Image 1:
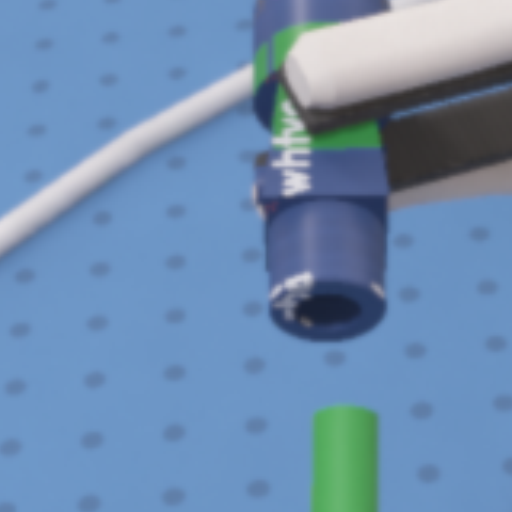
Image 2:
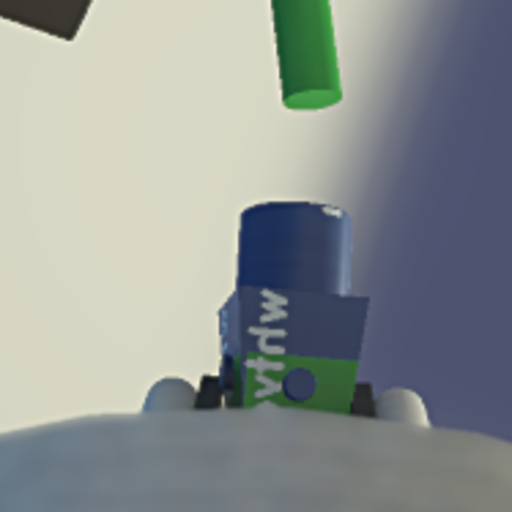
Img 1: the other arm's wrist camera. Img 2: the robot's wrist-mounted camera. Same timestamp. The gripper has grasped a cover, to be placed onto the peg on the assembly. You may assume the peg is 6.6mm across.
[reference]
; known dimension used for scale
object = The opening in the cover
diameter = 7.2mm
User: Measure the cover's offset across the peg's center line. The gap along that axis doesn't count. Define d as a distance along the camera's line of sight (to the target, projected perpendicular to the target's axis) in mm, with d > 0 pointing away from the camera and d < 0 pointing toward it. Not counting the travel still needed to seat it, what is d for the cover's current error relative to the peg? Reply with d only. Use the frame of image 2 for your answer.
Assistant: 1.3
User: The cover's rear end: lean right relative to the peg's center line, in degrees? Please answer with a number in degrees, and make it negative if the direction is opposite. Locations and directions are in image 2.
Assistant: -9
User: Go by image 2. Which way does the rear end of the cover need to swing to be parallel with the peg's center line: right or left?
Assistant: Right
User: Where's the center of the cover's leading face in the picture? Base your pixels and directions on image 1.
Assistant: (327, 312)
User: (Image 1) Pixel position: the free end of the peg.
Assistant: (346, 417)
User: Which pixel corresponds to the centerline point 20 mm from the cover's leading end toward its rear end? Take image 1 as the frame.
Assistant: (324, 158)
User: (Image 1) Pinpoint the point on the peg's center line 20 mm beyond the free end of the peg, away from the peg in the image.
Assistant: (349, 236)
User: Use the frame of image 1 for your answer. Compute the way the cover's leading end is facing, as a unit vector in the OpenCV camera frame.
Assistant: [0.01, 0.85, -0.53]
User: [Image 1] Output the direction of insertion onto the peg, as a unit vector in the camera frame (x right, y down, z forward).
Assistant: [-0.02, 0.92, -0.39]
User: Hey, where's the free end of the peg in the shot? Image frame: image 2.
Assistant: (312, 100)
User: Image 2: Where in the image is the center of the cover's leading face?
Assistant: (296, 216)
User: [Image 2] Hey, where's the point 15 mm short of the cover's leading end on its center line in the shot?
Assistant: (289, 351)
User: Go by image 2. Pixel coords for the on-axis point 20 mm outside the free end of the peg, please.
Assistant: (334, 274)
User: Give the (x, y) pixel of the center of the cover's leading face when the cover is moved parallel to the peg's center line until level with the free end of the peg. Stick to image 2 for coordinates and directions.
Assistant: (283, 108)
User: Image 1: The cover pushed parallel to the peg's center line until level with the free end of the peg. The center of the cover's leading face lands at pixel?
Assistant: (325, 427)
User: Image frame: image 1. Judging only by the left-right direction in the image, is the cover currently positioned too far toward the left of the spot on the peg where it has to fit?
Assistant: Yes
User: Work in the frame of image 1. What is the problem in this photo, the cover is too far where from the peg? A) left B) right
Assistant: A
